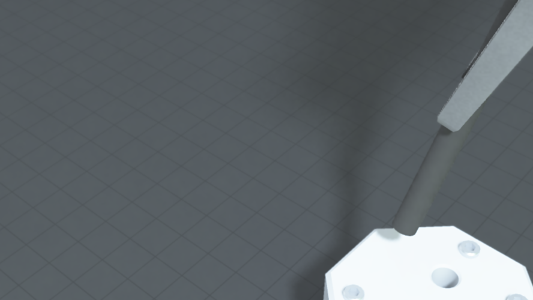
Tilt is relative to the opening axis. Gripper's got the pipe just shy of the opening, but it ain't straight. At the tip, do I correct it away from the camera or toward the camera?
Away
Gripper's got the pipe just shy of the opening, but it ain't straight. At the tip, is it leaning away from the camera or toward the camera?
Toward
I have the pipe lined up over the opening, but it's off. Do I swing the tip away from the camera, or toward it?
Away from the camera.
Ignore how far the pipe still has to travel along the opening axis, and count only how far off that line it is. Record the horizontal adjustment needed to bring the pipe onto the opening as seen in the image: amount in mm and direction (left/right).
11.5 mm right
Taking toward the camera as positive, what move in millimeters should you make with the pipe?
2.9 mm
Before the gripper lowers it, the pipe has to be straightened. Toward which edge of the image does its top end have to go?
Left
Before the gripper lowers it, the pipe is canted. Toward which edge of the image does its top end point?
Right
